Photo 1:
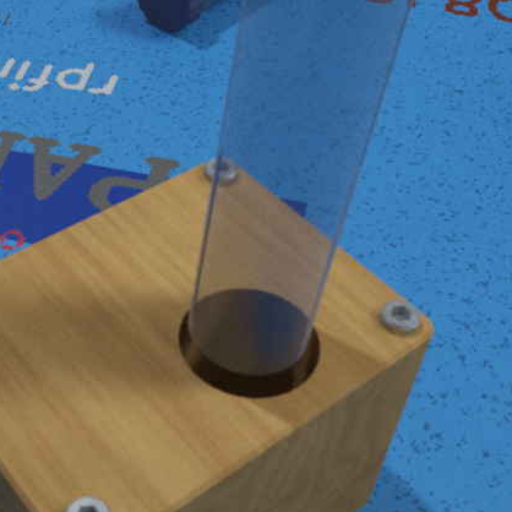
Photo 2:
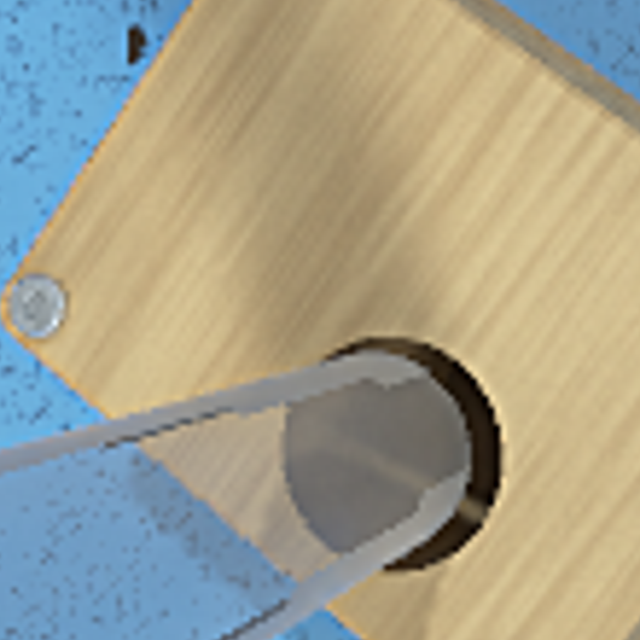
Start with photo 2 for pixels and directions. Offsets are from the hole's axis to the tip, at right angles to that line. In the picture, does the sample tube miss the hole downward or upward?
It misses upward in the picture.
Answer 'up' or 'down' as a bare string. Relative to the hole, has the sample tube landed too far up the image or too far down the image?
up
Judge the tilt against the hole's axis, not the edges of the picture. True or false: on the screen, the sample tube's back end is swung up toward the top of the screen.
False
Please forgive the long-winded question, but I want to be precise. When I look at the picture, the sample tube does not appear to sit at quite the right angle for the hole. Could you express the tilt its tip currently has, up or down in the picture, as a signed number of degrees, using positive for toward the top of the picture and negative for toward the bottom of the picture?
+3°
